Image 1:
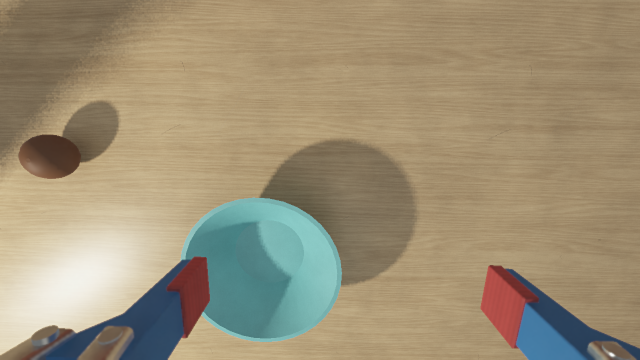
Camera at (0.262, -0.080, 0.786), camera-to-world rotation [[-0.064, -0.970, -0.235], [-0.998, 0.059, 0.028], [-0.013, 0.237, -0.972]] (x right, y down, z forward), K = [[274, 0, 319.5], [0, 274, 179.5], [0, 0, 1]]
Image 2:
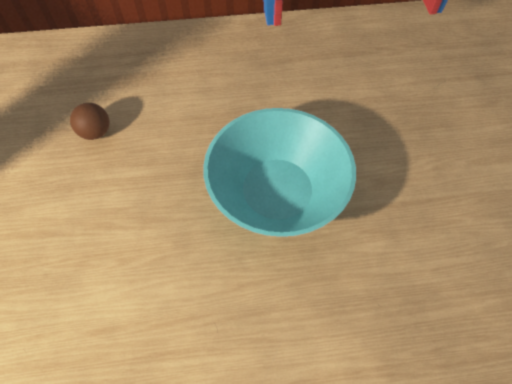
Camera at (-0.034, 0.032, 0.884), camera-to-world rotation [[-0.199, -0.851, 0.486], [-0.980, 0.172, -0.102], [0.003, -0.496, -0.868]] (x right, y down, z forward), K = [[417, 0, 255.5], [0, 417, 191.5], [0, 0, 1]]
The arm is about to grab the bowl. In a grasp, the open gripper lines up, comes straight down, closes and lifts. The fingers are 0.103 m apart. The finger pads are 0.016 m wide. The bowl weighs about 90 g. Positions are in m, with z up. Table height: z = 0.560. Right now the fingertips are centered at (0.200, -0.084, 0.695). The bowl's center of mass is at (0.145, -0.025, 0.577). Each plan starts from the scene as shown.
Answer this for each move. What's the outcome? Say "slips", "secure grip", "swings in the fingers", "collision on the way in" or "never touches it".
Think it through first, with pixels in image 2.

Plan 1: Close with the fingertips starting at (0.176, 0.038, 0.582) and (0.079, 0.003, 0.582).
Open fingertips: (200, 159) and (263, 255)
Their height above the table: 0.022 m
Way in: clear.
The fingers overlap it by 0.017 m from their tips.
They meet a corner or a slope.
That's too steep for friction to hold.
Answer: slips

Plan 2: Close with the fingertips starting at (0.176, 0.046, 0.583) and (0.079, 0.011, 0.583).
Open fingertips: (191, 160) and (252, 256)
Their height above the table: 0.023 m
Way in: clear.
The fingers overlap it by 0.016 m from their tips.
They meet a corner or a slope.
That's too steep for friction to hold.
Answer: slips
